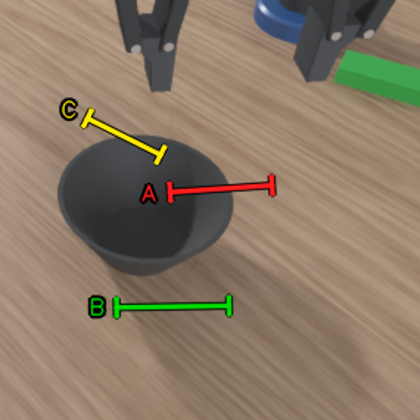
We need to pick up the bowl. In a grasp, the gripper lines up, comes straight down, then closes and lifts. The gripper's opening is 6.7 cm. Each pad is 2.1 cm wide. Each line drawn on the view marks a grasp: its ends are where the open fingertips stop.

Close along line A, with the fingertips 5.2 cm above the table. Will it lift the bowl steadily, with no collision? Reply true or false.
false
